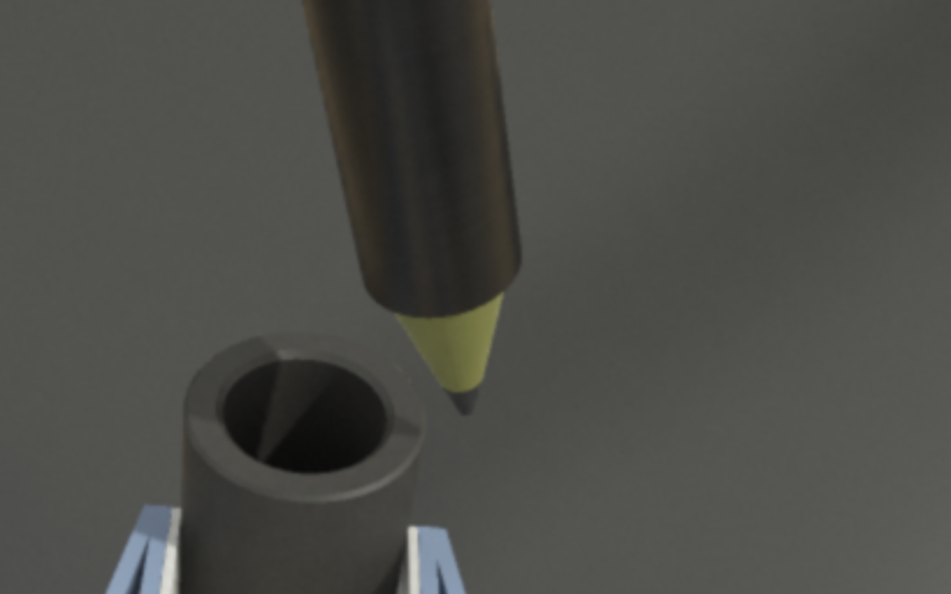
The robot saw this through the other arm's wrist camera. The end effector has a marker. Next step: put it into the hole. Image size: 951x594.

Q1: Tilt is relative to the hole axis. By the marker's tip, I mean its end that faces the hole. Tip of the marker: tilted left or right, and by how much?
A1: Right by 15°

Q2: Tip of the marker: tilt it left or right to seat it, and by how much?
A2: Left by 15°

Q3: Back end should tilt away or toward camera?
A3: away

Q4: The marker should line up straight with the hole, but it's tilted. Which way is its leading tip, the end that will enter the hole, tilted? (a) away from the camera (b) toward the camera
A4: a

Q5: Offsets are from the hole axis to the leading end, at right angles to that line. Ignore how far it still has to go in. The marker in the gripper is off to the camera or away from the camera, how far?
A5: To the camera, 2.0 mm.

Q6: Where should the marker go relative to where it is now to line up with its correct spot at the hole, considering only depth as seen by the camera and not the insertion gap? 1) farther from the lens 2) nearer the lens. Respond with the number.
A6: 1

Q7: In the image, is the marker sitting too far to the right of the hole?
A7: Yes

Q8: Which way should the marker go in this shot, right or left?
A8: It should go left.
